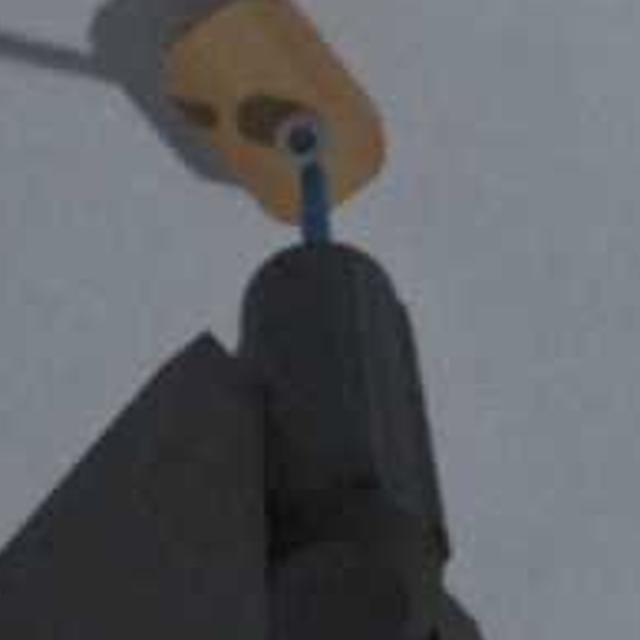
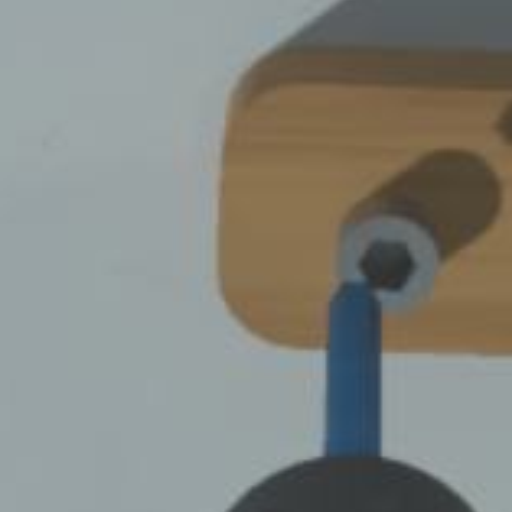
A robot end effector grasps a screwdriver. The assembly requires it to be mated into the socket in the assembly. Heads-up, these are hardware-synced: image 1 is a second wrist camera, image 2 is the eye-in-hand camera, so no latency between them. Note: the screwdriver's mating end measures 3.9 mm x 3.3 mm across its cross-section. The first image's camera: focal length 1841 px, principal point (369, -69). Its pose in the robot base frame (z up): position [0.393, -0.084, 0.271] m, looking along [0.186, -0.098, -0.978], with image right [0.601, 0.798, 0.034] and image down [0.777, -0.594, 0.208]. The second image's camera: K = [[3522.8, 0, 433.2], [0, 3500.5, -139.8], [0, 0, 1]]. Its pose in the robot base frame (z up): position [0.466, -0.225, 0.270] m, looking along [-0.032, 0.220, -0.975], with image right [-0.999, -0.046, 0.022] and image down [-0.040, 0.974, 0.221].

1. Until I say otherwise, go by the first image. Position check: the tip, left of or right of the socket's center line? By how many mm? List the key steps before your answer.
Tip at (312, 173), socket at (302, 140)
Gap along the axis ≈ 8.4 mm
Pushed straight in, it lands at (312, 153)
Its miss has a component of 10.4 px right
Scale that way ≈ 6.91 px/mm
Offset = 10.4 / 6.91 = 1.5 mm
Answer: Right, 1.5 mm
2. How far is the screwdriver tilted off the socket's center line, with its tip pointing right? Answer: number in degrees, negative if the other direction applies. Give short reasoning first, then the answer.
Tip at (312, 173)
50 mm back along its center line: (320, 317)
If it were straight, that would be at (314, 320)
The difference has a component of 5.9 px right
At about 8.78 px/mm, that's 5.9 / 8.78 = 0.7 mm
Its rear end leans asin(0.7 / 50) = 1° that way, so its tip points left
Answer: -1
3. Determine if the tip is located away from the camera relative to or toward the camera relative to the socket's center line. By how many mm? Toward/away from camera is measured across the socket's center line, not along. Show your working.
The first image: tip at (312, 173), socket at (302, 140)
The second image: tip at (354, 302), socket at (387, 265)
Let g be the gap along the axis, d the offset away from the first image's camera, and s the offset to the right in the first image
s ≈ 1.5 mm
In the first image it looks 4.6 mm out along the axis: 0.32 g + 0.95 d - 0.01 s = 4.6
In the second image it looks 2.6 mm out along the axis: 0.33 g - 0.62 d + 0.71 s = 2.6
Solving: g = 8.4 mm, d = 2.0 mm
Answer: Away, 2.0 mm
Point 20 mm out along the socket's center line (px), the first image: (301, 188)
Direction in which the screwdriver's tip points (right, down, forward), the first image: [-0.05, -0.20, 0.98]
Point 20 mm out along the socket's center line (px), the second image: (389, 360)
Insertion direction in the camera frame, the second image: [-0.02, -0.22, 0.98]
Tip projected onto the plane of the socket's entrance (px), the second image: (354, 264)
